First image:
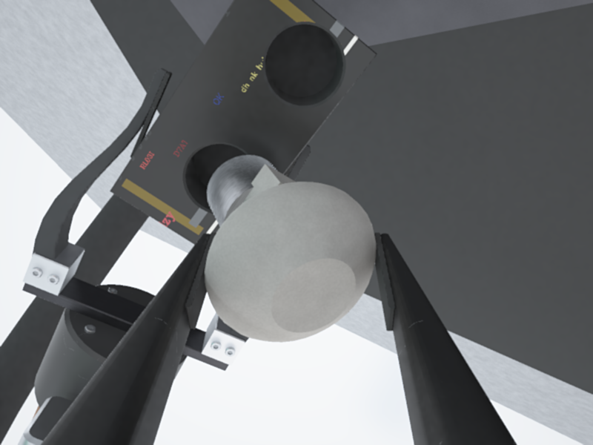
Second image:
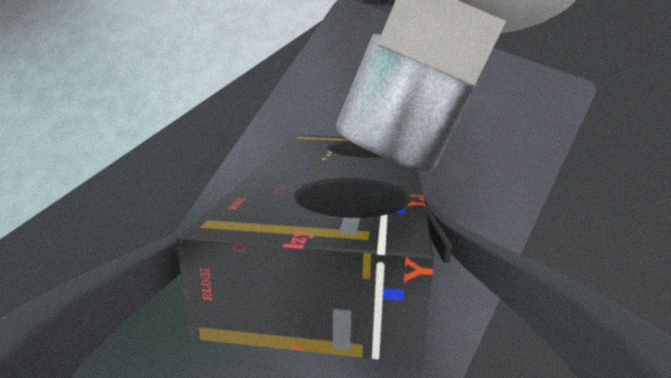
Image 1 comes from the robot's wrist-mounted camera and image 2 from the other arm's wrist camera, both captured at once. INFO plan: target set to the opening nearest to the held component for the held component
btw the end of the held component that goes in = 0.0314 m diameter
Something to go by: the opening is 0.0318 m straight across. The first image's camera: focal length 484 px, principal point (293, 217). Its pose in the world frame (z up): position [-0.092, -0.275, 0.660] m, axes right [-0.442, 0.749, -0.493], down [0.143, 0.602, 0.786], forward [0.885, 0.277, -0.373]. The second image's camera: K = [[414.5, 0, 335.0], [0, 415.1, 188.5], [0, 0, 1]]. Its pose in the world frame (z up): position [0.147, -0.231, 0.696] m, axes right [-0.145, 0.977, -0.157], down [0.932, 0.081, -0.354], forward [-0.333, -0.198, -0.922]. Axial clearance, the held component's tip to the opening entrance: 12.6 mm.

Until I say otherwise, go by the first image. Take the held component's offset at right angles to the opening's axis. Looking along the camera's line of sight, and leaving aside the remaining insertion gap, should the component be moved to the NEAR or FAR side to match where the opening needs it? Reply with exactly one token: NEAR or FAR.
FAR
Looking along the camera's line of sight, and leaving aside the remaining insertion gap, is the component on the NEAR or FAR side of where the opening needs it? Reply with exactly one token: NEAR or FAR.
NEAR
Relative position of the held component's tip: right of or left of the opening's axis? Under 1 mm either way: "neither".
right
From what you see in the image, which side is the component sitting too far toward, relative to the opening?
The right
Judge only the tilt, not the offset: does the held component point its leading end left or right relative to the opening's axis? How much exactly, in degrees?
left, 22°
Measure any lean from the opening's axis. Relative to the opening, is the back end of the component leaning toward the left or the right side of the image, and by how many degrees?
Toward the right side, 22 degrees
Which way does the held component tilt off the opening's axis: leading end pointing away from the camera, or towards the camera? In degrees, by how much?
towards, 2°
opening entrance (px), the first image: (221, 179)
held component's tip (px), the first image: (243, 188)
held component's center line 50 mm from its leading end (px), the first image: (286, 254)
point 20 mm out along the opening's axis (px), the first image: (215, 195)
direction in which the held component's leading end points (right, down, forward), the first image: [-0.37, -0.49, 0.79]
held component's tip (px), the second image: (383, 149)
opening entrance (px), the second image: (352, 195)
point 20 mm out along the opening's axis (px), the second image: (353, 126)
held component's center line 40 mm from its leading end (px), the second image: (444, 12)
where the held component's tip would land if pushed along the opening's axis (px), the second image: (381, 189)
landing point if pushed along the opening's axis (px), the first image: (245, 179)
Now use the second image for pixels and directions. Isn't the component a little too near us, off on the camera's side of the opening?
No
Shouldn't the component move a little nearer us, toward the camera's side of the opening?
Yes
